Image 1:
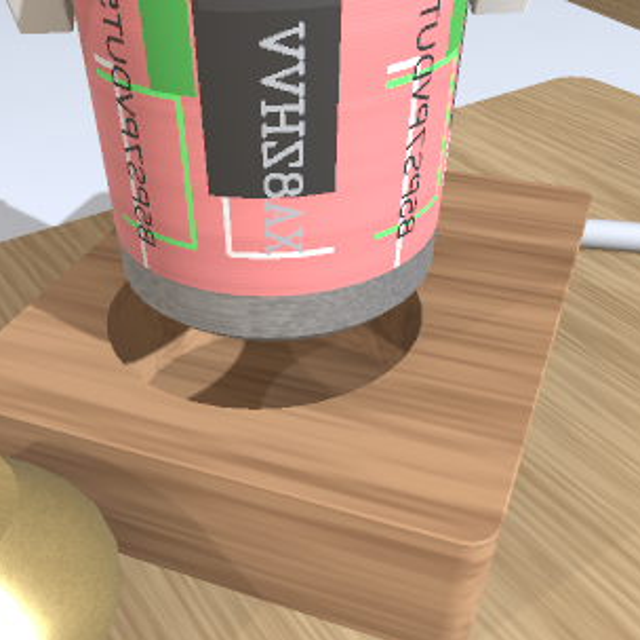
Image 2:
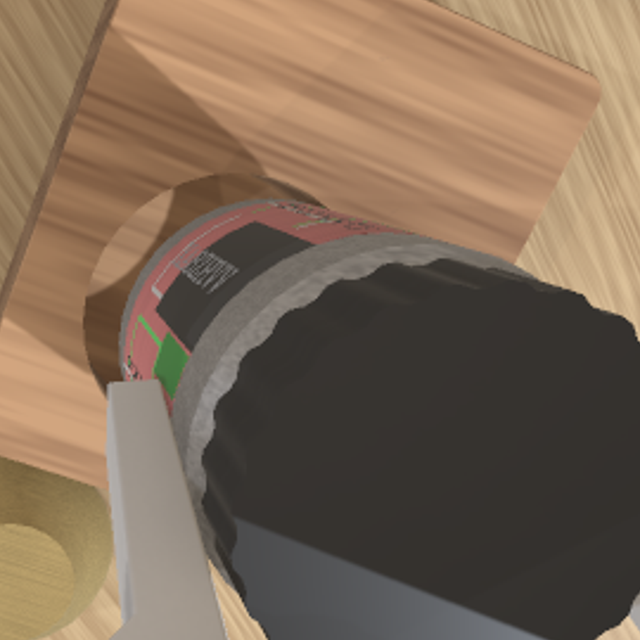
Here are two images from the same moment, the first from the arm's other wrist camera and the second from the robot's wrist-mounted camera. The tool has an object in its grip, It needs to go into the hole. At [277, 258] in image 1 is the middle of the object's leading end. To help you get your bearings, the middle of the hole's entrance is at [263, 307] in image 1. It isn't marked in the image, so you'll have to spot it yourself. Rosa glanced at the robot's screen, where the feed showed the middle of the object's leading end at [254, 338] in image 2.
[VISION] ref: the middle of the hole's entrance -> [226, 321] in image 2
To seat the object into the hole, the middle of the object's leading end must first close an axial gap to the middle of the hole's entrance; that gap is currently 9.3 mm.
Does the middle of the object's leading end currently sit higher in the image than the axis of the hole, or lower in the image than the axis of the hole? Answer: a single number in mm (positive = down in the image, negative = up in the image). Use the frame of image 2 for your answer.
0.9
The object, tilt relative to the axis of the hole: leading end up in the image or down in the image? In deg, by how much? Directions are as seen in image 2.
0°
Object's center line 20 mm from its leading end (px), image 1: [273, 125]
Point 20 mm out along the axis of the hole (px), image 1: [258, 189]
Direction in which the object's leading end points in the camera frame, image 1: [0.03, 0.67, 0.74]
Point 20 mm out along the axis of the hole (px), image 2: [259, 349]
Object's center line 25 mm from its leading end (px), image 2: [306, 381]
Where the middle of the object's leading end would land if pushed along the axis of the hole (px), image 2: [239, 325]
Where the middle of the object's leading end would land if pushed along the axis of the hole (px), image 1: [278, 310]
